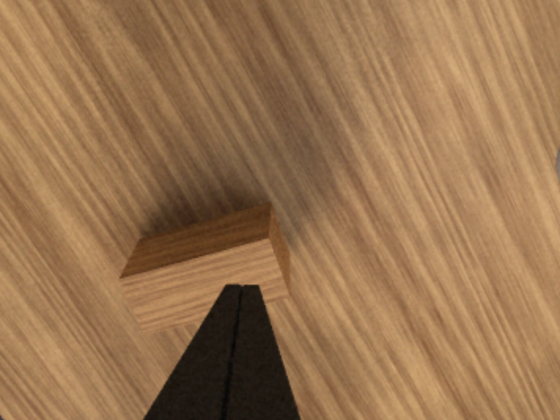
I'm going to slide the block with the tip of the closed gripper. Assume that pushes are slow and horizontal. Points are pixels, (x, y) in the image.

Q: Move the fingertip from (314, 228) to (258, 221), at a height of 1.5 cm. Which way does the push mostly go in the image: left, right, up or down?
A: left

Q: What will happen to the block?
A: It slides, and turns counterclockwise by about 15° (seen from above).
